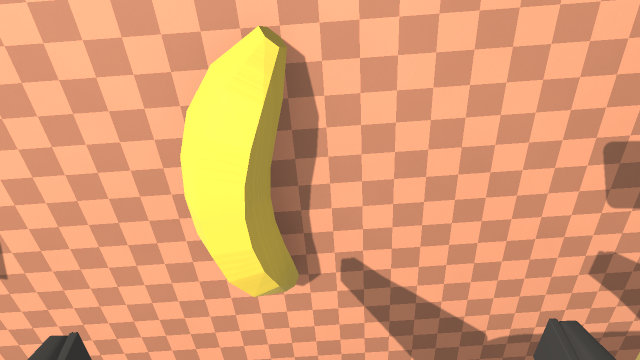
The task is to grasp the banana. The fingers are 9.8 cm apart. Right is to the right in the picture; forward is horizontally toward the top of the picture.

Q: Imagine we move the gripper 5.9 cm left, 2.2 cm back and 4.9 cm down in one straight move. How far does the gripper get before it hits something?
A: All the way
